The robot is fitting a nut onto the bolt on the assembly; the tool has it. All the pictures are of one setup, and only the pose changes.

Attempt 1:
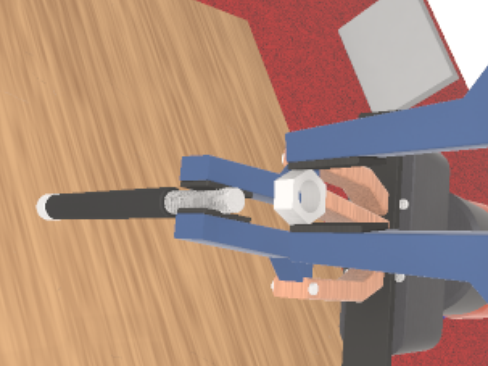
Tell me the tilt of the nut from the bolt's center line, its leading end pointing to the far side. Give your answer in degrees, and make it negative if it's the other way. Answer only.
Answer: 0
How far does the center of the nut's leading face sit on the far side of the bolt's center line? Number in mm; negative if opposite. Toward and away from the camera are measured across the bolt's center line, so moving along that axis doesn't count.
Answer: -6.3
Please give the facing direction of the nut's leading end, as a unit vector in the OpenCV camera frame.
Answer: [-0.76, 0.03, 0.65]

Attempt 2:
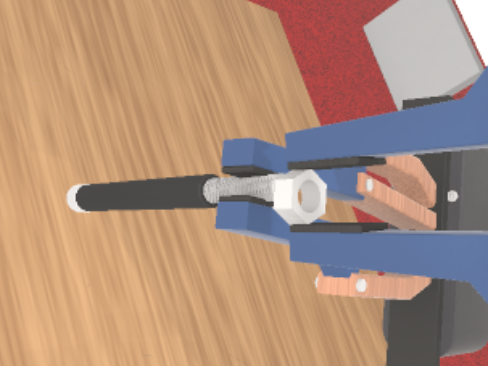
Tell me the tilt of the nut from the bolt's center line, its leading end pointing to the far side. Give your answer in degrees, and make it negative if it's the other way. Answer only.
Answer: 0
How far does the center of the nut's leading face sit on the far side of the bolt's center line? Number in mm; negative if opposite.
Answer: -3.7
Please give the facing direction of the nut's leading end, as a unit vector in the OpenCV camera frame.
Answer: [-0.73, 0.01, 0.68]

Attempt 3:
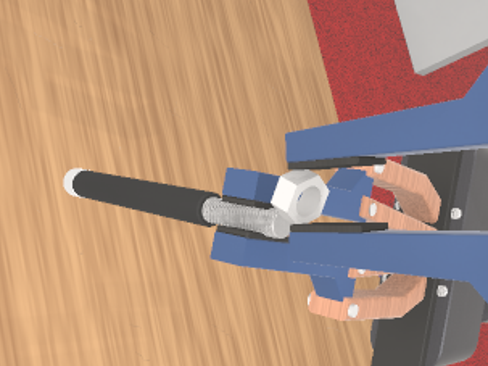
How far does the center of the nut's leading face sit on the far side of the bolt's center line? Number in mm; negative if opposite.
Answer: -1.2
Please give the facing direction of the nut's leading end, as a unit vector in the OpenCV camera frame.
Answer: [-0.67, -0.39, 0.63]

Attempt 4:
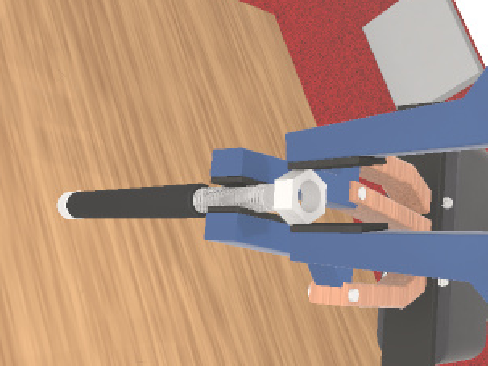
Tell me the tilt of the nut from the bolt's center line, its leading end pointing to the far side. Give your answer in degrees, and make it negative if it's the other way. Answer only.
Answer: 0
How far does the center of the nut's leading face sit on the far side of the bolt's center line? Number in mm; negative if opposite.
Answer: 0.0
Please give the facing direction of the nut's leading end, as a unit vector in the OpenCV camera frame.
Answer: [-0.73, 0.01, 0.68]
